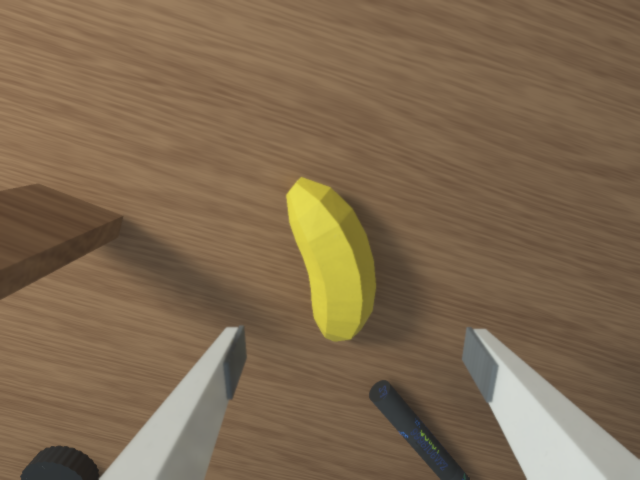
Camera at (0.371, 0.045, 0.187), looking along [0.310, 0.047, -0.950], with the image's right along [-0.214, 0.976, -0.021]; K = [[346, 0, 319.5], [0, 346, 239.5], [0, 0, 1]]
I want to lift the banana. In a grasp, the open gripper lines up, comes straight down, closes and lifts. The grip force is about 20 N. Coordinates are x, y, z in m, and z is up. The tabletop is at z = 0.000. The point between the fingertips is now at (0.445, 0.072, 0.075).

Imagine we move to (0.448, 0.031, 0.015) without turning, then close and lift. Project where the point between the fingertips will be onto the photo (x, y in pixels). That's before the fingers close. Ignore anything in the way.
(270, 266)

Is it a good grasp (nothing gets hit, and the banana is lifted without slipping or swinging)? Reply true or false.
false

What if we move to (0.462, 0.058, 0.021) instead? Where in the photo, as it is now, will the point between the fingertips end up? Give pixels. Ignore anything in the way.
(315, 305)

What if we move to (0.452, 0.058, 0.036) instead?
(317, 301)
